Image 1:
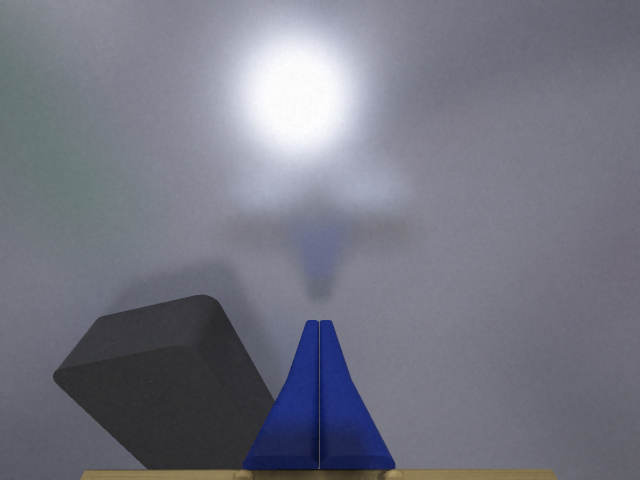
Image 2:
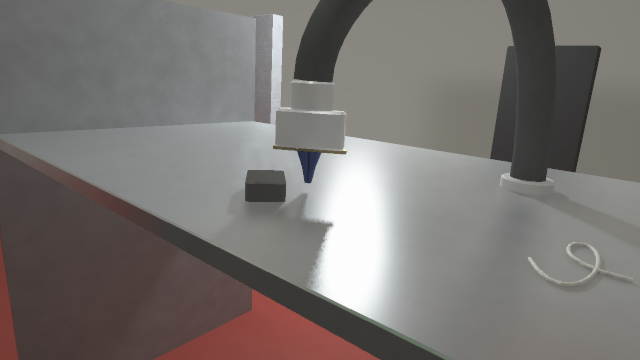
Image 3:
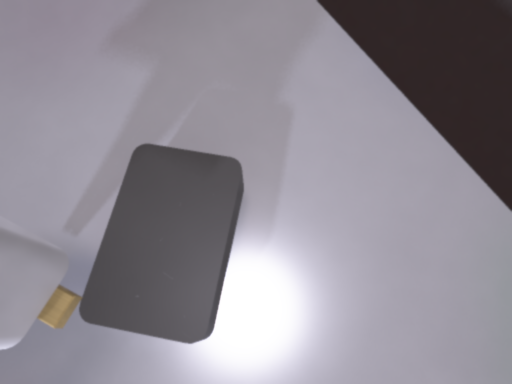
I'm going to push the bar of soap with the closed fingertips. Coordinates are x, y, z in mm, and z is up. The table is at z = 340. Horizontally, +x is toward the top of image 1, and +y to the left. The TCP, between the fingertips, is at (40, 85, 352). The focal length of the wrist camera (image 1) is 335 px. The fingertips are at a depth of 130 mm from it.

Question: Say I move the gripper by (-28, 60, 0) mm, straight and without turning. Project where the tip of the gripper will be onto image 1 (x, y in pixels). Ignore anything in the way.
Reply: (180, 378)

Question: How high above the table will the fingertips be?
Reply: 12 mm

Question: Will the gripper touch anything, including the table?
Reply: Yes.

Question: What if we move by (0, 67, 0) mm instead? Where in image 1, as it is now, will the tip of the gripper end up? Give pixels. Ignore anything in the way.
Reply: (146, 332)

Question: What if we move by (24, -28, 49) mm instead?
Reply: (444, 417)
